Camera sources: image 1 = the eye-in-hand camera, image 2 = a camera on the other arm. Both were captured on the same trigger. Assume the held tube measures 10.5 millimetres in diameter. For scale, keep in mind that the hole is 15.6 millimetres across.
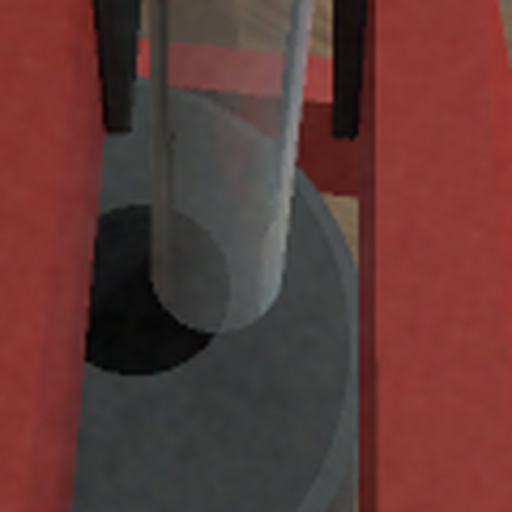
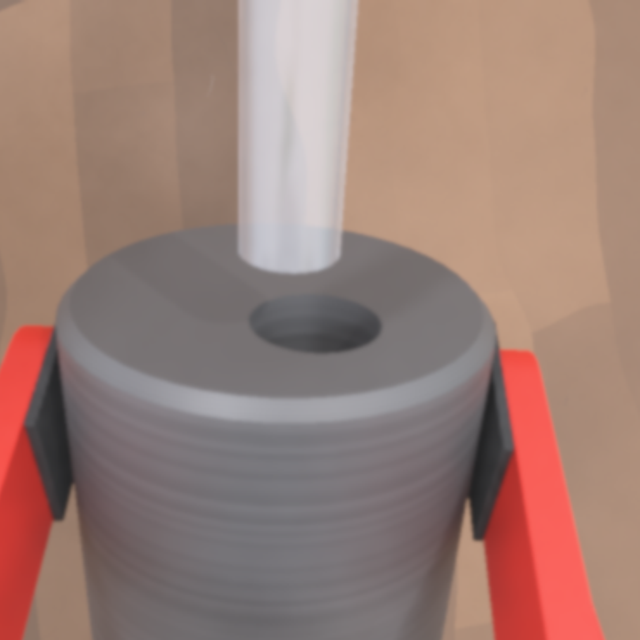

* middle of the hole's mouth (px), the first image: (139, 288)
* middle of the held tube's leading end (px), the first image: (217, 270)
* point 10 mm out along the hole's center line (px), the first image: (133, 241)
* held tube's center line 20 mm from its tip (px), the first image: (222, 164)
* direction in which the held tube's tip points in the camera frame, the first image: [-0.07, 0.53, 0.84]
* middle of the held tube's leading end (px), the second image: (289, 251)
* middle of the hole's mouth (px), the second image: (315, 322)
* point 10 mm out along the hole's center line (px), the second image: (320, 240)
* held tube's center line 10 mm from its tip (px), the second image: (292, 155)
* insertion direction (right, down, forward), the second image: [-0.05, 0.84, 0.53]
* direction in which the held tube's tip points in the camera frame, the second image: [-0.05, 0.82, 0.57]
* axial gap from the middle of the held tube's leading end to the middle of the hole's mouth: 11.2 mm
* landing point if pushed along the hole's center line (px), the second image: (285, 347)
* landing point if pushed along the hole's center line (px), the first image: (219, 322)
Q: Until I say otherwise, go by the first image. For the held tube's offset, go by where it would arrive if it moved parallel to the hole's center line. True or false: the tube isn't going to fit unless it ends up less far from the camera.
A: False
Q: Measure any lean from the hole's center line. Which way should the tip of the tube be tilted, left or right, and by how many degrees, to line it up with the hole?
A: Right, 2 degrees
